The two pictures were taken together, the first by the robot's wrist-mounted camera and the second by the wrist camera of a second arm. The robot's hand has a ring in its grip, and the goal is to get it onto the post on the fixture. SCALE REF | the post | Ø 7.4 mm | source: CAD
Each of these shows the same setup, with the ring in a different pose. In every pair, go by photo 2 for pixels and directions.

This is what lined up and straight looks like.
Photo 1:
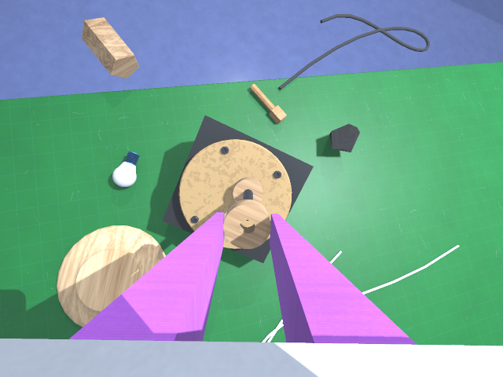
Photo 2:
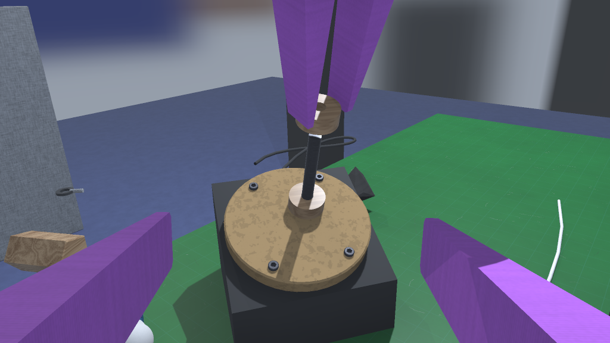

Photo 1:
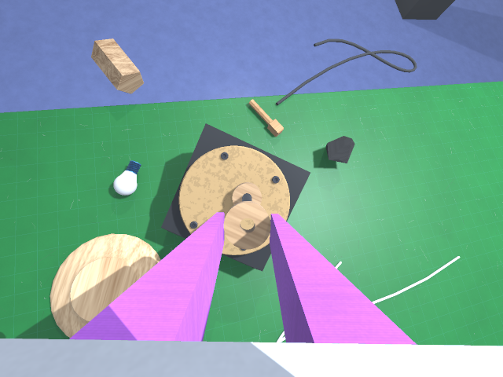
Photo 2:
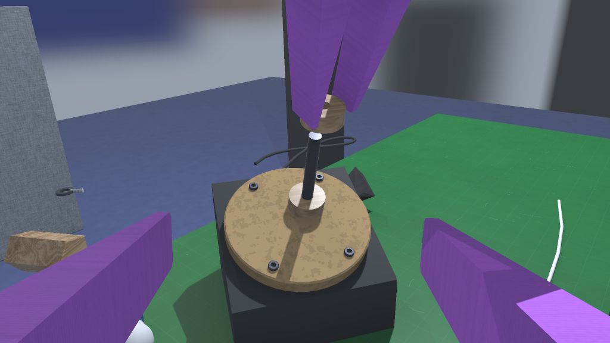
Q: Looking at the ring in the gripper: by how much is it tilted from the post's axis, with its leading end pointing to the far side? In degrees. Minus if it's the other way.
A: -4

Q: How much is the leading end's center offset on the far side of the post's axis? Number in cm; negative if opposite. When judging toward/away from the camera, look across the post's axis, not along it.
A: -0.21

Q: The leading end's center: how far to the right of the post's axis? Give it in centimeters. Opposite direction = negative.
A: +0.27

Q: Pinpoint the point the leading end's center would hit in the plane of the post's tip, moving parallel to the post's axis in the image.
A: [319, 138]

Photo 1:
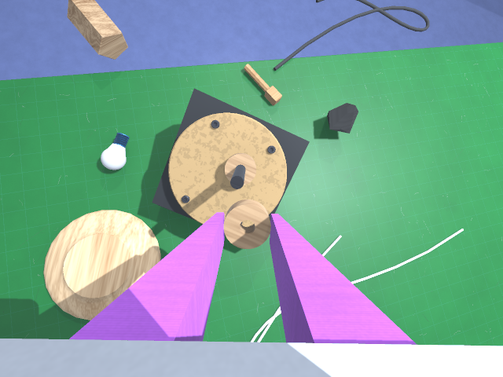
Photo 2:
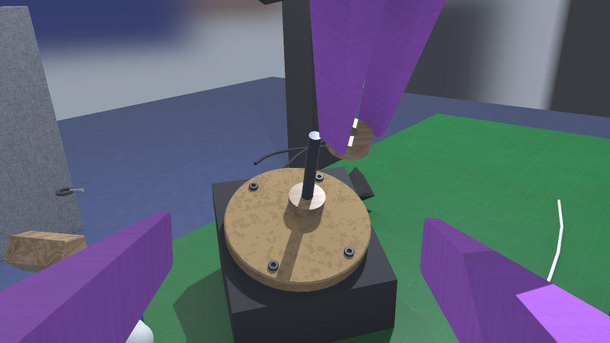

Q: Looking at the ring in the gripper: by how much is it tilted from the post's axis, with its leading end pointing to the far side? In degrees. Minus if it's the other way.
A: 0

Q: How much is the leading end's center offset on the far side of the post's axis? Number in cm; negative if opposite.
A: -0.94

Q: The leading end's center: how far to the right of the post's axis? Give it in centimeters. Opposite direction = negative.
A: +1.87

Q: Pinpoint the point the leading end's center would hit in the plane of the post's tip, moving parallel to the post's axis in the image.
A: [346, 151]

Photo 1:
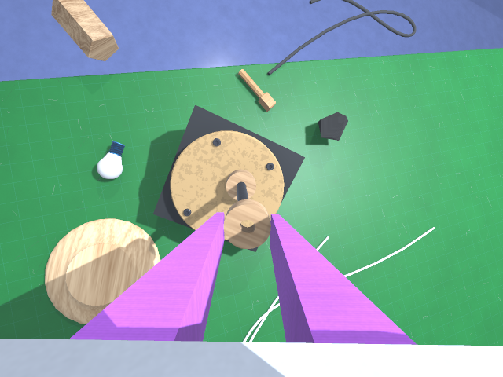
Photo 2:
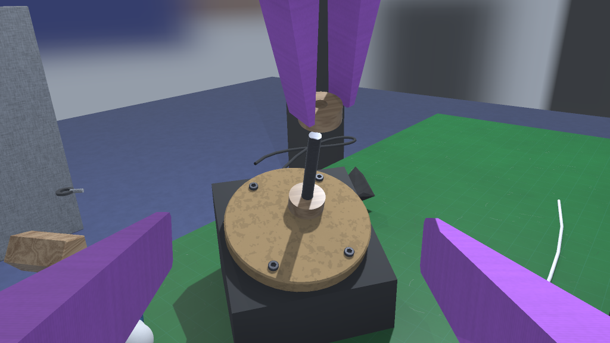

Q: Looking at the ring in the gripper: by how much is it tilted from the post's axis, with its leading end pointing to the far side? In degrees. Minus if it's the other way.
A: 0

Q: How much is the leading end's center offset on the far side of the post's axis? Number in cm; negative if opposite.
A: 0.00

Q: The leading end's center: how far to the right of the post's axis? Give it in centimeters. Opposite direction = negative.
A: +0.14

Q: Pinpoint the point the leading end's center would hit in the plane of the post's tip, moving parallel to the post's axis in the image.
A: [317, 135]

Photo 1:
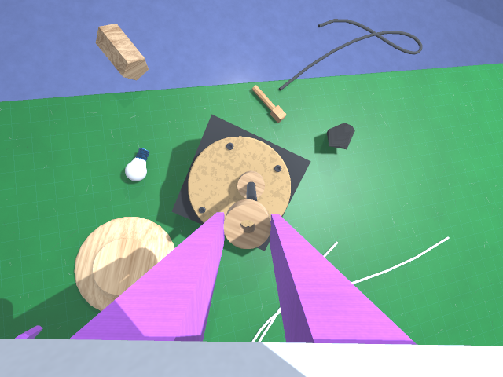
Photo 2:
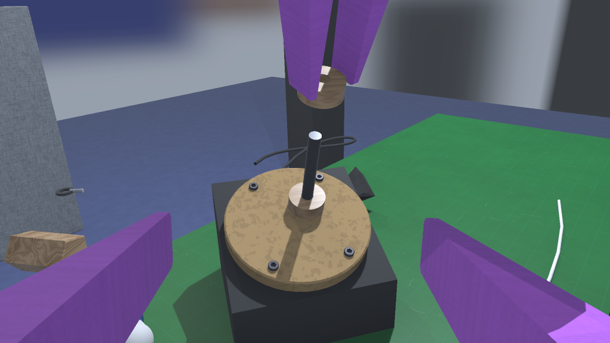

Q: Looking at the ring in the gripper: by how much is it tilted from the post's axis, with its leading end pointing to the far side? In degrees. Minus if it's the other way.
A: 0

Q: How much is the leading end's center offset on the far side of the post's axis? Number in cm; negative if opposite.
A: -0.35

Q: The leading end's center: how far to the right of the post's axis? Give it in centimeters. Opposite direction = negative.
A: -0.01

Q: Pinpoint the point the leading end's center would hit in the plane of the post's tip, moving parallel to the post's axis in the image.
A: [314, 139]
